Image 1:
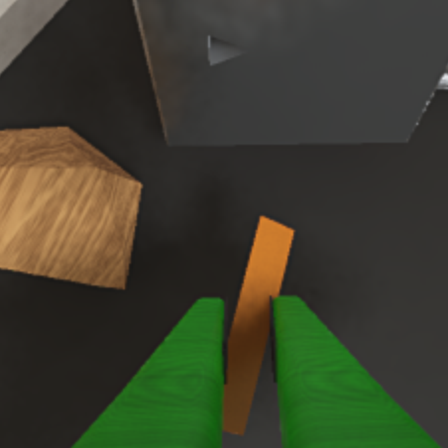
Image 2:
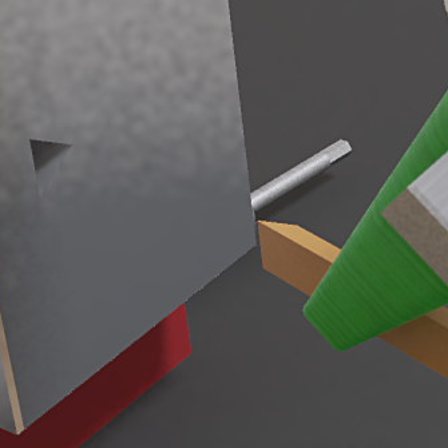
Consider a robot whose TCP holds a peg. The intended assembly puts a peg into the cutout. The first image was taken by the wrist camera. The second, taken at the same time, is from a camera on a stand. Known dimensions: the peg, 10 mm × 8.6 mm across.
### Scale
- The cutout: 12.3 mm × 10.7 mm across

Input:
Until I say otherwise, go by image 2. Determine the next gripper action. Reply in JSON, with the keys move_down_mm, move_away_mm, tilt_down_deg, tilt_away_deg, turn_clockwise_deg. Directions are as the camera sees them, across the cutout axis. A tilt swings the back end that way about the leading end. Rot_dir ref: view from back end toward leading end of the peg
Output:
{"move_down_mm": -2.9, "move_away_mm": -16.1, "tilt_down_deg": -10, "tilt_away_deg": 12, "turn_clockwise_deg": 1}
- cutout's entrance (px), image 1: x=223, y=51
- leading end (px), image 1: x=272, y=224
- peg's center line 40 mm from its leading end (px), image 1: x=232, y=380
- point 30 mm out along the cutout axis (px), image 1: x=224, y=160
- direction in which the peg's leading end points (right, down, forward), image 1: [0.24, -0.94, 0.24]
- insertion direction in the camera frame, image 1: [-0.03, -0.96, 0.27]
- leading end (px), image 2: x=271, y=237
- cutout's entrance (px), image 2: x=47, y=160
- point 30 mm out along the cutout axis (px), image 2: x=171, y=193
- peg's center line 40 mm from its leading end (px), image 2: x=431, y=329
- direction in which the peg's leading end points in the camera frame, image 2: [-0.57, -0.31, 0.76]
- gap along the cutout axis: 42 mm
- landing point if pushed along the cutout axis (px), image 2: x=95, y=189
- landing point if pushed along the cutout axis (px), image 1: x=266, y=77
